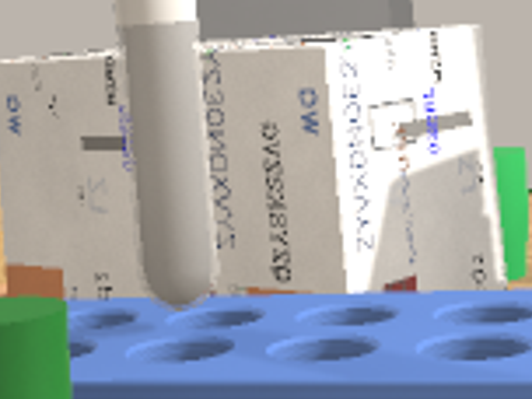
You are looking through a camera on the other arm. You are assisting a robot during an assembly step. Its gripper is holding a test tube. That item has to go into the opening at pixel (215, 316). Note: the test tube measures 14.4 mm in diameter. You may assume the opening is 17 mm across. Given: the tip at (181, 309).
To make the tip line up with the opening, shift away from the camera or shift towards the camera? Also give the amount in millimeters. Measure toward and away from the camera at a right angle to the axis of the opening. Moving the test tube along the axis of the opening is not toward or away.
Unclear from this view: somewhere between 5 mm away and 18 mm away. I'd look again from closer, or from another side.
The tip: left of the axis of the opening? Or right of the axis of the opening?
left
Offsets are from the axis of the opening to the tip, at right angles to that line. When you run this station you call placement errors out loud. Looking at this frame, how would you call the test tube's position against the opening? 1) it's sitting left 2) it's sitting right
1
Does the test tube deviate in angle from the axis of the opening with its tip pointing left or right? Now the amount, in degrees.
0 deg
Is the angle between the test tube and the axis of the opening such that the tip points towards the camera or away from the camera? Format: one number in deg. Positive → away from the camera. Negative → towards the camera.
0
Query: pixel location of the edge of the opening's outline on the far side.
(214, 307)
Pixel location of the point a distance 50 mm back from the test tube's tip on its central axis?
(157, 26)
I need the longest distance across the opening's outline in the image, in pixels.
93 px
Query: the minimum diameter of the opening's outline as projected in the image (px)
19 px
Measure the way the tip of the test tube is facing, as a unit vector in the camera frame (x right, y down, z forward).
[0.08, 0.99, -0.08]
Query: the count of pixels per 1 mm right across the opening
5.5
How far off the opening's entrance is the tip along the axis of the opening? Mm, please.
3 mm
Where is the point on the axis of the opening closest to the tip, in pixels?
(214, 297)
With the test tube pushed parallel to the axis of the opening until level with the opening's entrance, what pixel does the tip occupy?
(182, 328)
